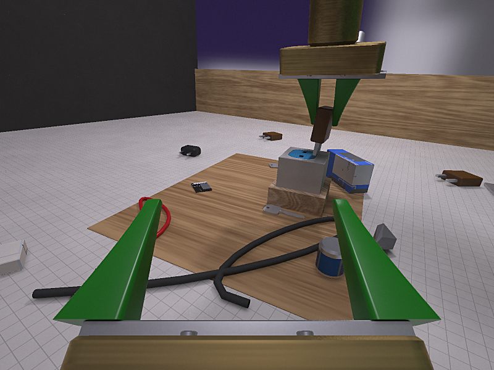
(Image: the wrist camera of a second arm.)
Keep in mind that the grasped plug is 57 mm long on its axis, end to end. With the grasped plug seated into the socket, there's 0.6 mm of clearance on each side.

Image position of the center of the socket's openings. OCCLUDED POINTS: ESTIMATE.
(303, 154)

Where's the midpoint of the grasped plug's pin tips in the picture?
(316, 153)

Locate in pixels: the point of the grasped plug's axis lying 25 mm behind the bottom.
(321, 134)

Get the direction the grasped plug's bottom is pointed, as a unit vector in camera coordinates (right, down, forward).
[-0.13, 0.90, 0.41]

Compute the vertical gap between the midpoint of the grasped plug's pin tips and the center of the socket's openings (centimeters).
0.38

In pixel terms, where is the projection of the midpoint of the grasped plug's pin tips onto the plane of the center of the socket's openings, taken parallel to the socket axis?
(315, 156)

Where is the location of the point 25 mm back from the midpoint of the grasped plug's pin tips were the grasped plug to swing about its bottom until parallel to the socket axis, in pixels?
(319, 133)

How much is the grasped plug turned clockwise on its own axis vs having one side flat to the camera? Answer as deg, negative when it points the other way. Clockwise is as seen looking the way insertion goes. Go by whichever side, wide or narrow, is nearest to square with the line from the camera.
9

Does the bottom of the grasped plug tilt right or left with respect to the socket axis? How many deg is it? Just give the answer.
5 deg left

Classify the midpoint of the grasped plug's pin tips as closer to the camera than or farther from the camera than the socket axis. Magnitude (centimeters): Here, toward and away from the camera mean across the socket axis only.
Unclear from this view: probably between 1.90 cm closer and 0.20 cm farther. I'd look again from closer, or from another side.

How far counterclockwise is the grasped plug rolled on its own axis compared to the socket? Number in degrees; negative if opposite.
-4
